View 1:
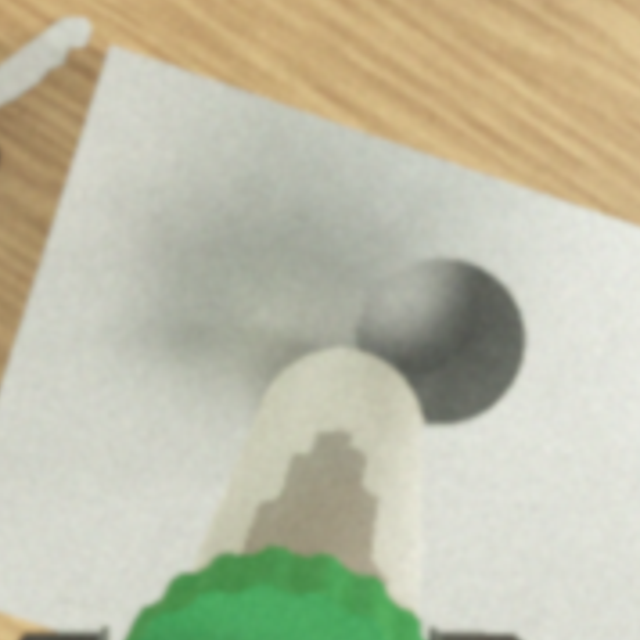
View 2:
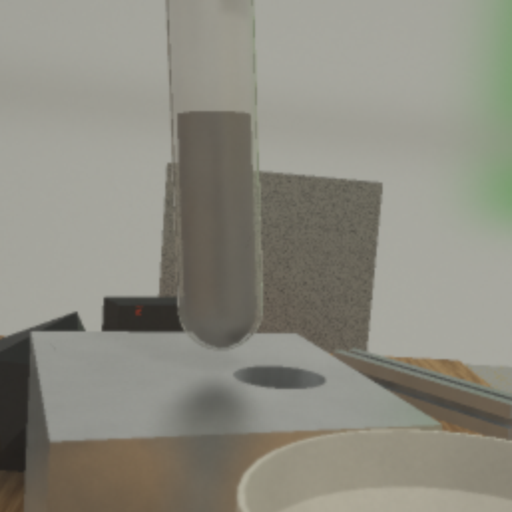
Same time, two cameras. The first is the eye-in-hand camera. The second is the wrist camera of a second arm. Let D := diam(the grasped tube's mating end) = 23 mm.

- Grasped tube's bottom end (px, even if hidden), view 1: [343, 412]
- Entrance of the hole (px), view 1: [440, 342]
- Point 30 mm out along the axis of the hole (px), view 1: [464, 374]
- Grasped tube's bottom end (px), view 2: [222, 349]
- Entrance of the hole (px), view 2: [280, 377]
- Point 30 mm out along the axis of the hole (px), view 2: [288, 268]
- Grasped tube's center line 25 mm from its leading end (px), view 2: [219, 259]
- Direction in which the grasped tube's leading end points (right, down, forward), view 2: [0.02, 1.00, 0.09]
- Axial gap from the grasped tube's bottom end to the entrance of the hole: 5.3 mm
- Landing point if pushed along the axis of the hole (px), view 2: [221, 368]
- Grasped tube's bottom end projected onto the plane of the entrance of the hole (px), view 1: [342, 406]
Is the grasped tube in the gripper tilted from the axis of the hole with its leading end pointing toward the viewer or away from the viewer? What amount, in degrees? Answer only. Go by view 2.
2.5° toward
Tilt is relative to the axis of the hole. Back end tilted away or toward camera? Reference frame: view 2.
away
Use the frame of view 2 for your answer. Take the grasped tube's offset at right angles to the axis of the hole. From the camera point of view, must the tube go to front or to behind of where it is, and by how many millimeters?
To front, 6.1 mm
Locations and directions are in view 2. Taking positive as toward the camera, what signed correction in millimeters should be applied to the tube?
+6.1 mm
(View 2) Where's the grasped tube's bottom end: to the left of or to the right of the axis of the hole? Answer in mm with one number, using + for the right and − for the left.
-16.2
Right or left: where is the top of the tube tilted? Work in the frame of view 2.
left
